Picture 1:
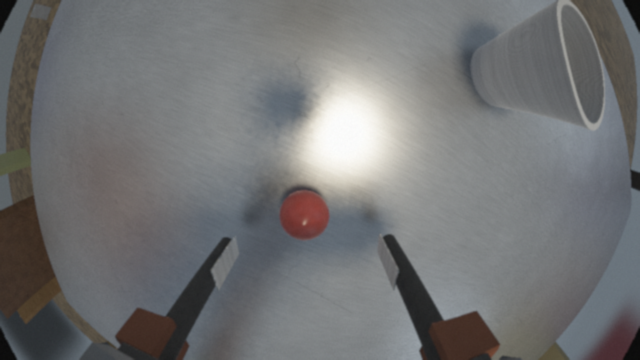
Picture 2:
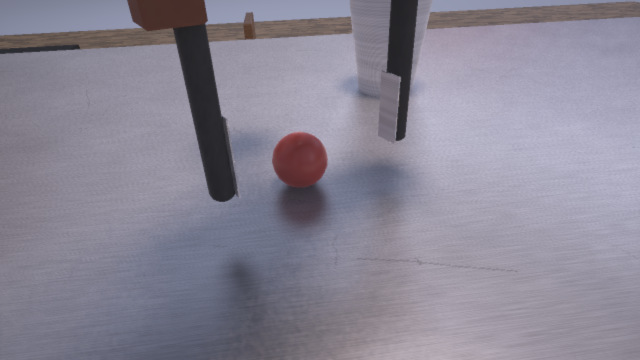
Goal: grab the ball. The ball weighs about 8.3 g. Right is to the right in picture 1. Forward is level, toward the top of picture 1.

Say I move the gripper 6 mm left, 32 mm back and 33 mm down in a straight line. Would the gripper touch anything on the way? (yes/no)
yes
